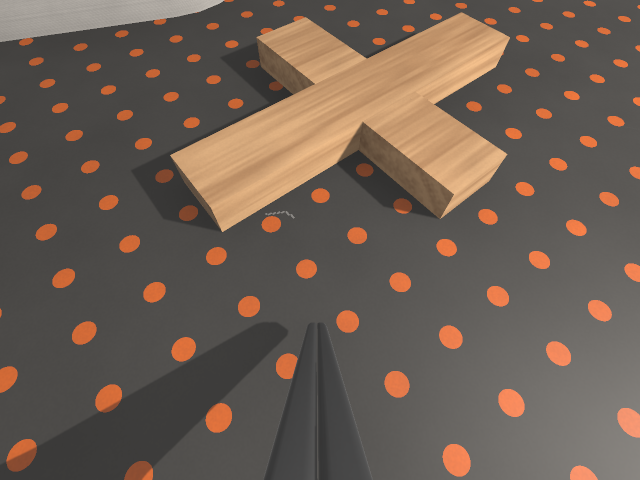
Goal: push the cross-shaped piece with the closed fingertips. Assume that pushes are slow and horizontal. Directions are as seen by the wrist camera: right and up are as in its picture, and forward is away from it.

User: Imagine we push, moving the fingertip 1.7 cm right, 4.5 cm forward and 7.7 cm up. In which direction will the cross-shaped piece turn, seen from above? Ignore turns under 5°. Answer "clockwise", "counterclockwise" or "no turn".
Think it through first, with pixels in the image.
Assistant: The push goes from (316, 327) to (359, 114).
In the image, it goes mostly up.
The center of mass is at (362, 103).
The push's line passes through the center of mass.
Pushing up, through the center of mass, slides it with almost no turn.
Answer: no turn
